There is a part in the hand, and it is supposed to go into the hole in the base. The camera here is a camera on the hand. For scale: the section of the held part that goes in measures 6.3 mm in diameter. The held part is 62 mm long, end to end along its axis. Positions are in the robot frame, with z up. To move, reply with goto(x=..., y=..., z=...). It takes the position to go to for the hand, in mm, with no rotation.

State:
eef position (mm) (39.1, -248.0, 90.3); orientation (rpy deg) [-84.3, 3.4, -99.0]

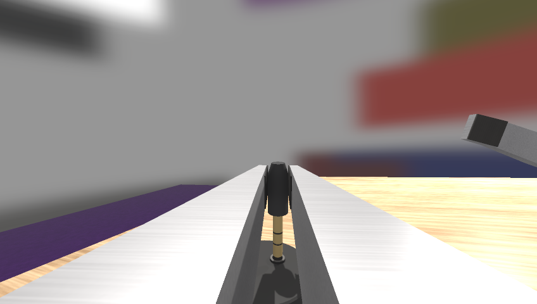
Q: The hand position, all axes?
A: (39.1, -248.0, 90.3)
